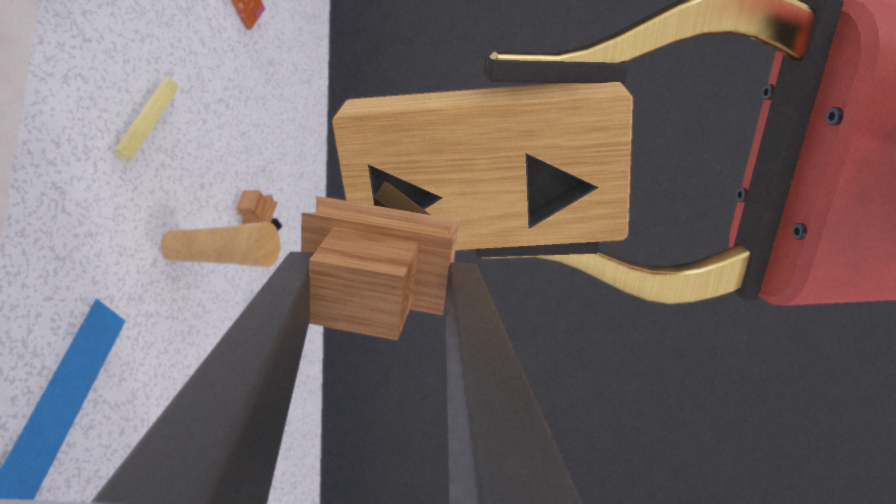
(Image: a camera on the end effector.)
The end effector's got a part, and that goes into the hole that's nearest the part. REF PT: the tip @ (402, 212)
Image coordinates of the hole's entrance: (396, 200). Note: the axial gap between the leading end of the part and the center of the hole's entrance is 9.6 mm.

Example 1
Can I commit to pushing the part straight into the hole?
Not yet. Swing the part's rear end 6° right, pivoting on its tip. Twist it 12° counterclockwise, as seen from its rear end. Shift the part 0.22 cm left and 0.17 cm away from the camera. Then slide it straight in.
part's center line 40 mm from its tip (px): (360, 290)
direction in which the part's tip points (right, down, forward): [0.14, -0.44, 0.89]
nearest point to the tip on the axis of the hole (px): (392, 215)
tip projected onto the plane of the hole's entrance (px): (406, 197)
